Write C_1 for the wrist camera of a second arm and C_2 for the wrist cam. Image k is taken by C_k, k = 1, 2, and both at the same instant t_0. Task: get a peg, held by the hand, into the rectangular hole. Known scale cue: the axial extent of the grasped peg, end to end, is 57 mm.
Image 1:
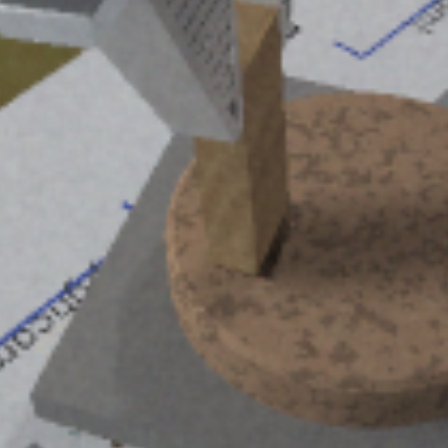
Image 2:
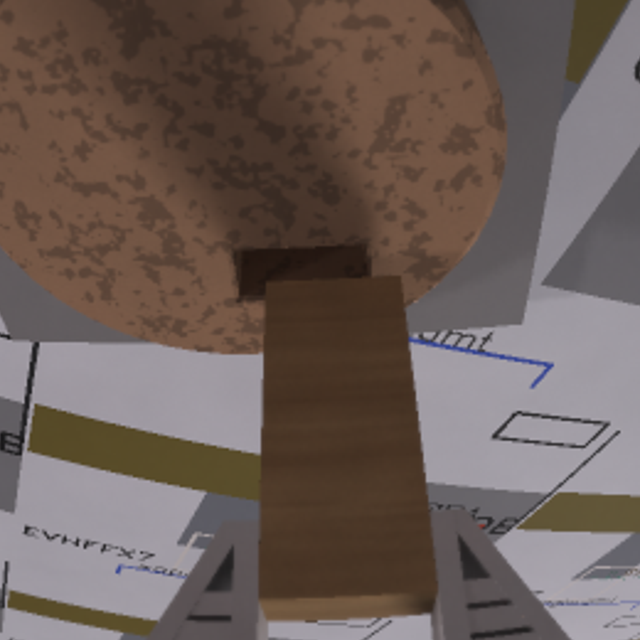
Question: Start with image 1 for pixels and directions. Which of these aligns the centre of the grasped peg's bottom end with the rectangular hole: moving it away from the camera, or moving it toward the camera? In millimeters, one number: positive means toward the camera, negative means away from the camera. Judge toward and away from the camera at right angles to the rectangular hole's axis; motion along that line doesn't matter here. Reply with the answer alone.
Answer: -5.4
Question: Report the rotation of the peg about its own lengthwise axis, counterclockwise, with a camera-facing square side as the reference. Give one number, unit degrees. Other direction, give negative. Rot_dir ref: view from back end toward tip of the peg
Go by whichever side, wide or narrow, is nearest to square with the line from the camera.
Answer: -23
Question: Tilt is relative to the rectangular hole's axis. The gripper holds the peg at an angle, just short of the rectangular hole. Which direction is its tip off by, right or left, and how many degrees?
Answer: Right, 3 degrees
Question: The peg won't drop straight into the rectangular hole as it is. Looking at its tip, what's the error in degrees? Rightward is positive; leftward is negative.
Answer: +3°
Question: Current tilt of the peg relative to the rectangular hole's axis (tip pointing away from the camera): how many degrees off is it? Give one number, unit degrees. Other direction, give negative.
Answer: -1
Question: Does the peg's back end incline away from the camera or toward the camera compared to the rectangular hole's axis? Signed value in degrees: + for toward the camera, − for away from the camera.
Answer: -1
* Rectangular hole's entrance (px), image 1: (259, 233)
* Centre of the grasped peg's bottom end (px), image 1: (250, 232)
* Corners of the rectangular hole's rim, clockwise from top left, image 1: (251, 192), (300, 203), (267, 277), (217, 264)
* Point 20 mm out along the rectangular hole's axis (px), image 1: (258, 174)
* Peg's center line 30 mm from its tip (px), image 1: (241, 136)
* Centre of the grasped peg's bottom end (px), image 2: (334, 299)
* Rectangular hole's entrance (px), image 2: (301, 274)
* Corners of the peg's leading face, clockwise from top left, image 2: (265, 281), (400, 275), (399, 315), (271, 321)
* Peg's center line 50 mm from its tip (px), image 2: (346, 565)
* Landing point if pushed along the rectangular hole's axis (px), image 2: (332, 274)
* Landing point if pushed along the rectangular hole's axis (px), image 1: (250, 250)
